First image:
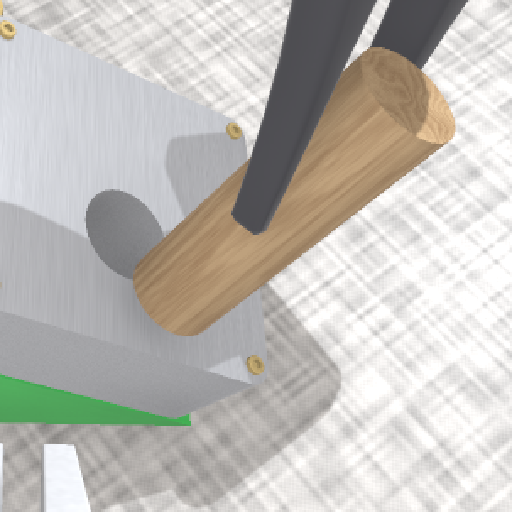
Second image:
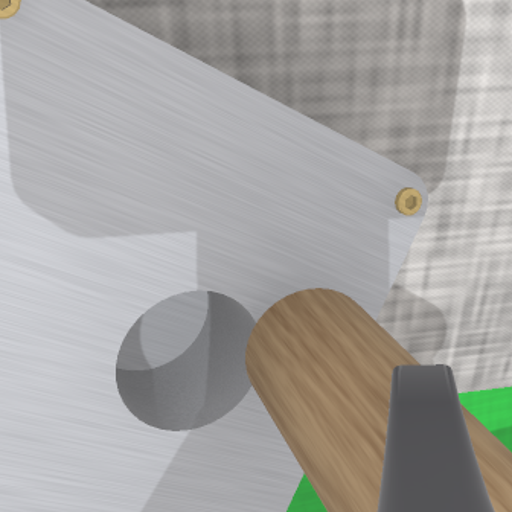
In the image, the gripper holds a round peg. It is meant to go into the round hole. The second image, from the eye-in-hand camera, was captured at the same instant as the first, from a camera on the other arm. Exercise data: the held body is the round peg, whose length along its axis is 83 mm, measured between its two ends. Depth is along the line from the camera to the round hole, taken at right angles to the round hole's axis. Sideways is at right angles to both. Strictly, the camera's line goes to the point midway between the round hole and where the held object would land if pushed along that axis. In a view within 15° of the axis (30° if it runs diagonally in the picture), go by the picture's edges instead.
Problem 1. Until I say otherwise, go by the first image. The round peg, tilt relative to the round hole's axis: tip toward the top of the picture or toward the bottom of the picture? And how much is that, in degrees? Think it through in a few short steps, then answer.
Tip at [173, 293]
50 mm back along its center line: [300, 186]
If it were straight, that would be at [316, 211]
The difference has a component of 30.6 px toward the top of the picture
At about 4.57 px/mm, that's 30.6 / 4.57 = 6.7 mm
Its rear end leans asin(6.7 / 50) = 8° that way, so its tip points toward the bottom of the picture
=> down, 8°
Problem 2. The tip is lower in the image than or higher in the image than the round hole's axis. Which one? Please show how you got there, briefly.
Tip at [173, 293], round hole at [126, 234]
Gap along the axis ≈ 6.5 mm
Pushed straight in, it lands at [157, 302]
Its miss has a component of 74.9 px toward the bottom of the picture
Scale that way ≈ 3.8 px/mm
Offset = 74.9 / 3.8 = 19.7 mm
=> lower
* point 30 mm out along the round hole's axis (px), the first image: [199, 184]
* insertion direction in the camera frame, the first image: [-0.54, 0.44, 0.72]
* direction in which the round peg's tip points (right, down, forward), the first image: [-0.48, 0.55, 0.69]
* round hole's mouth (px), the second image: [191, 361]
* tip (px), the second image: [310, 350]
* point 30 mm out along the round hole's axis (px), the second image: [258, 436]
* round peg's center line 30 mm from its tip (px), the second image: [371, 427]
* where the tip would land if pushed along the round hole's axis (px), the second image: [295, 338]
